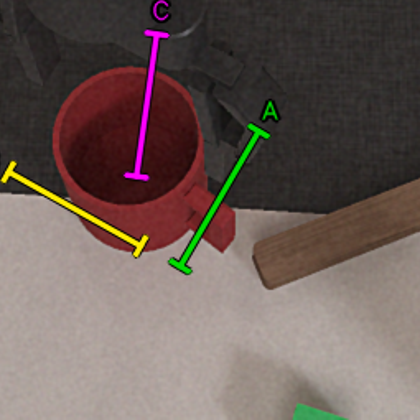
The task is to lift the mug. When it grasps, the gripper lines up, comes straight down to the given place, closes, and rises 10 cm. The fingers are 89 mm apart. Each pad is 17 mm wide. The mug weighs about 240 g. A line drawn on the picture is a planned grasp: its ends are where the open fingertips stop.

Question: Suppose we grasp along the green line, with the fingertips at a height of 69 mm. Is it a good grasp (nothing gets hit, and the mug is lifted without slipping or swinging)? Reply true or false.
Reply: true
